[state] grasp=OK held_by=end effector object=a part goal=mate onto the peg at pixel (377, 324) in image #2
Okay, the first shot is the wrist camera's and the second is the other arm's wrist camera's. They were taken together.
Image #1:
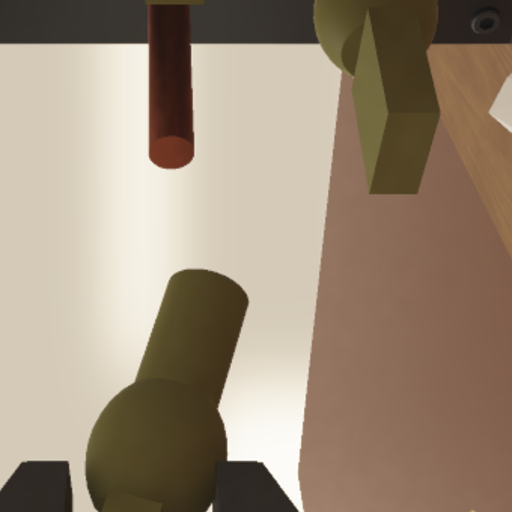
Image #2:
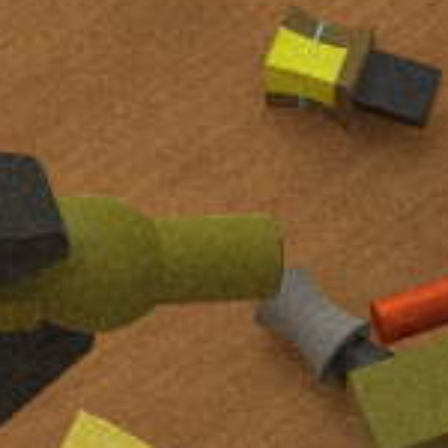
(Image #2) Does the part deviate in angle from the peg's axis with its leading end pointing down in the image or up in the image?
Down

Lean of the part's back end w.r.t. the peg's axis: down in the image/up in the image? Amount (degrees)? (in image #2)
14 degrees up

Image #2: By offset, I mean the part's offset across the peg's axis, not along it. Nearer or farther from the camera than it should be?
farther

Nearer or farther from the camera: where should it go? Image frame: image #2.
nearer

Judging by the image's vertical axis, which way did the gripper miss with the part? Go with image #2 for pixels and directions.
Up

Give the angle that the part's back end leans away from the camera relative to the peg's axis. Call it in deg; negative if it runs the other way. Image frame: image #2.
-12

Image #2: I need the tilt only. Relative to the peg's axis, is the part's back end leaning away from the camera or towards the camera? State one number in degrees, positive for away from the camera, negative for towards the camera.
-12
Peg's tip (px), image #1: (171, 153)
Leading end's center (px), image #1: (209, 291)
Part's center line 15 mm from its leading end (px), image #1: (173, 402)
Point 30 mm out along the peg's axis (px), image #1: (175, 381)
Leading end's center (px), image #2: (270, 256)
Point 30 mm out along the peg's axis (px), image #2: (129, 408)
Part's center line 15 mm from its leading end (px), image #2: (148, 262)
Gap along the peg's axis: 8 mm
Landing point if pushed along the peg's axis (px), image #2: (329, 237)
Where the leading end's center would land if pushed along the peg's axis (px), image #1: (207, 241)

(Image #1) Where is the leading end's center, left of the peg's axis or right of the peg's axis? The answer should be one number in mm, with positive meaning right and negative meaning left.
4

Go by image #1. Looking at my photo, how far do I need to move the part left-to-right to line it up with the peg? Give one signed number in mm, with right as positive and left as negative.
-4 mm
